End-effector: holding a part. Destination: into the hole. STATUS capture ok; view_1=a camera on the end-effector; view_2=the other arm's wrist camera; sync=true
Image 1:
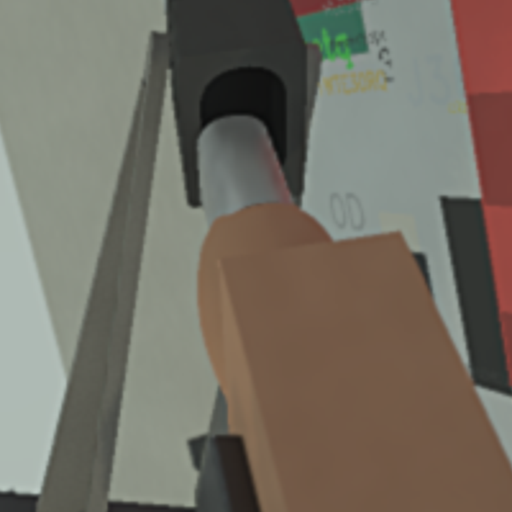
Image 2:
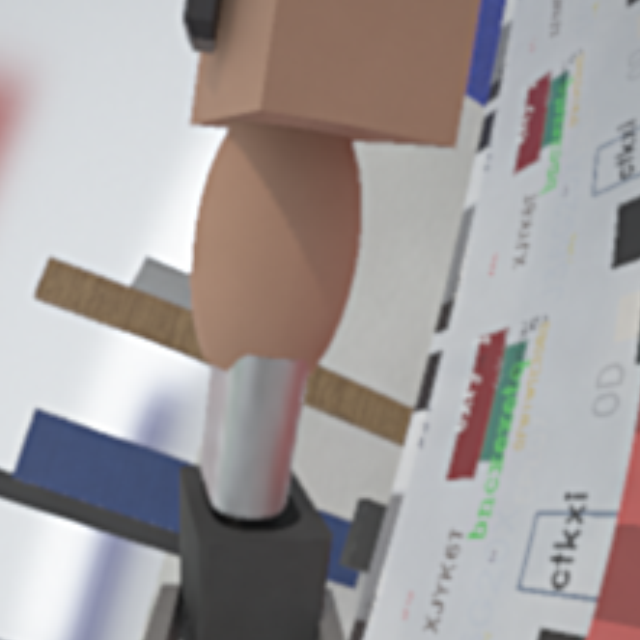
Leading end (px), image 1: (232, 165)
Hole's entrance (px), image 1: (243, 129)
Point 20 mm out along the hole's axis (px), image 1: (261, 206)
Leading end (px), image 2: (240, 486)
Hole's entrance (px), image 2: (249, 498)
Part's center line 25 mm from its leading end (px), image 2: (265, 309)
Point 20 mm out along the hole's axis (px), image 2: (257, 365)
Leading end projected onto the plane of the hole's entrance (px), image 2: (239, 510)
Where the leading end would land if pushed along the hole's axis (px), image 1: (229, 152)
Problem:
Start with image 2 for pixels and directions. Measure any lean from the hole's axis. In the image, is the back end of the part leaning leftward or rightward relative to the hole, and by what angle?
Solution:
Rightward, 4°
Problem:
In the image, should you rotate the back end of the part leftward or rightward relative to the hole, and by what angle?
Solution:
Leftward, 4°
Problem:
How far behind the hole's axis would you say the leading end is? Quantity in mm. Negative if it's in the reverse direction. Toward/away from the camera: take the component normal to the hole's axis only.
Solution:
-4.0
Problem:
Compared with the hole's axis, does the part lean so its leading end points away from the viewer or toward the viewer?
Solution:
Away
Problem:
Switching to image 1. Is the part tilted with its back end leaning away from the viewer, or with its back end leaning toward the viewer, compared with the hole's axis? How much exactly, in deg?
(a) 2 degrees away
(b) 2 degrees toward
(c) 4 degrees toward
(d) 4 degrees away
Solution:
d
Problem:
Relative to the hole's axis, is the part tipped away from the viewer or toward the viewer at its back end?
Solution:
Away
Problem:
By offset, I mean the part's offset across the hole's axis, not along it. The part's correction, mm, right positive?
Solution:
2.7 mm
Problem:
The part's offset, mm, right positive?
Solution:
-2.7 mm
